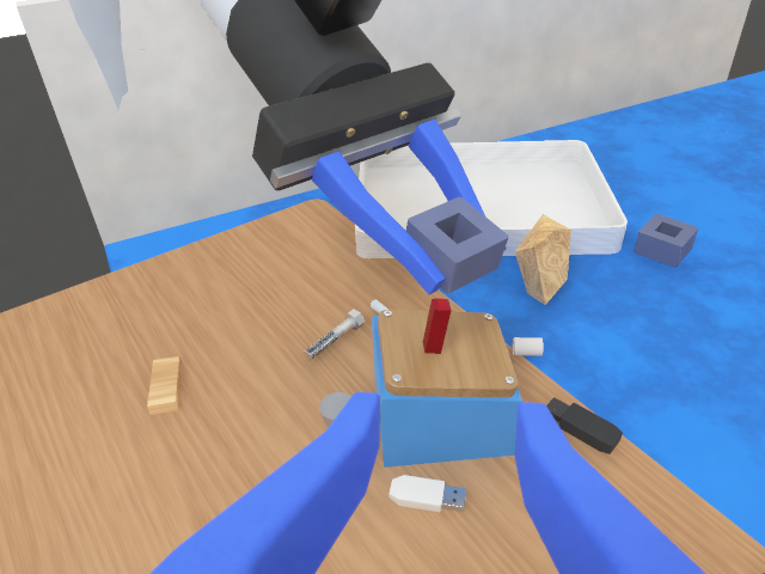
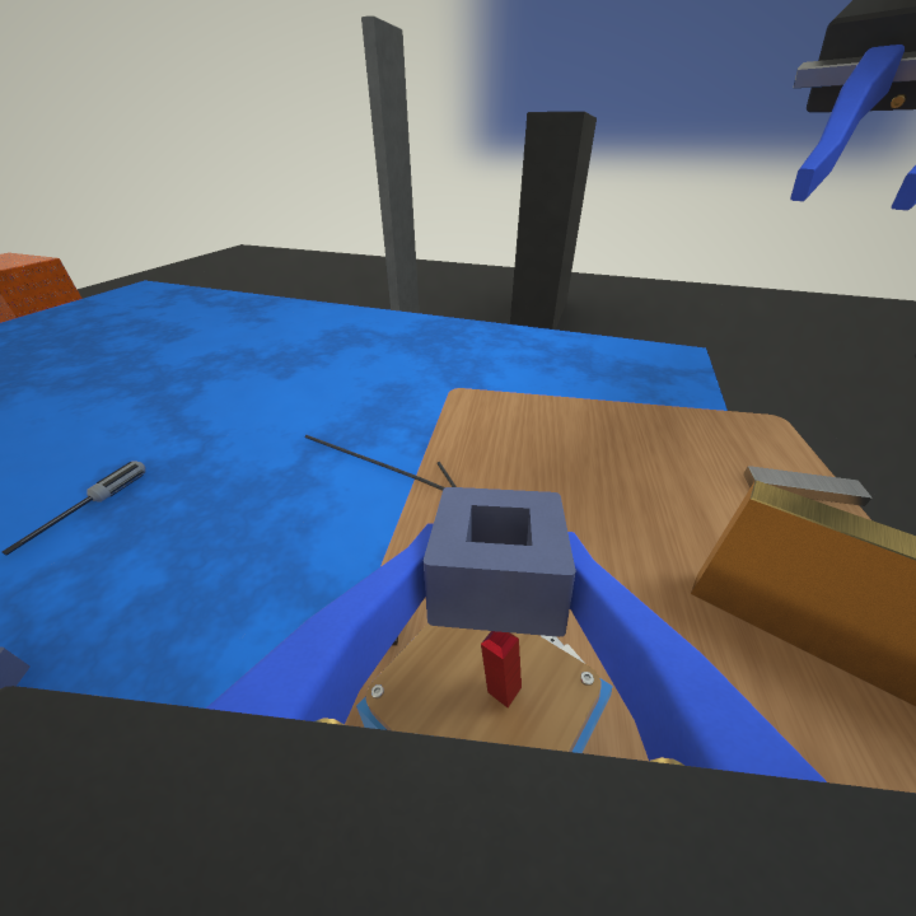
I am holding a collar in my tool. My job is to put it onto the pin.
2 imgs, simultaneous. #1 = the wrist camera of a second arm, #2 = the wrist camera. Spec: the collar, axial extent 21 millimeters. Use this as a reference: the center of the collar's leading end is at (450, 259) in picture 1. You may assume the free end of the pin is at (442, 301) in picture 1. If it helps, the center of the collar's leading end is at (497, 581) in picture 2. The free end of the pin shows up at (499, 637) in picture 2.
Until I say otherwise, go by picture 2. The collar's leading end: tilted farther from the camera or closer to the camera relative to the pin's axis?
closer

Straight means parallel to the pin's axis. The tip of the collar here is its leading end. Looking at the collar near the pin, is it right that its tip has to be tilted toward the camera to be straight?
No

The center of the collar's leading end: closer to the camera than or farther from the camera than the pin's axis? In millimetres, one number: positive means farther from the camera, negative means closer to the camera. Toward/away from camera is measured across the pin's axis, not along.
-0.2

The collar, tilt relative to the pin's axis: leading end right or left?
left

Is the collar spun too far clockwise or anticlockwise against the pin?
anticlockwise

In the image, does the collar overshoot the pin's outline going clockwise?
No.
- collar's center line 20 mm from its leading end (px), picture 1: (458, 228)
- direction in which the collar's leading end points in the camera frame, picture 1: [-0.11, 0.69, 0.71]
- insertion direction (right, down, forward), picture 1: [-0.12, 0.79, 0.61]
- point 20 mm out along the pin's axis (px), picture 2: (495, 598)
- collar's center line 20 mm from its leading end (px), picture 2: (499, 525)
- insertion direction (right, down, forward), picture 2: [0.12, 0.83, 0.54]
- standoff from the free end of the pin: 27.7 mm
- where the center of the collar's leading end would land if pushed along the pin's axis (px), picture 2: (502, 637)
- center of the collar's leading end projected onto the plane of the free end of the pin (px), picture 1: (440, 302)
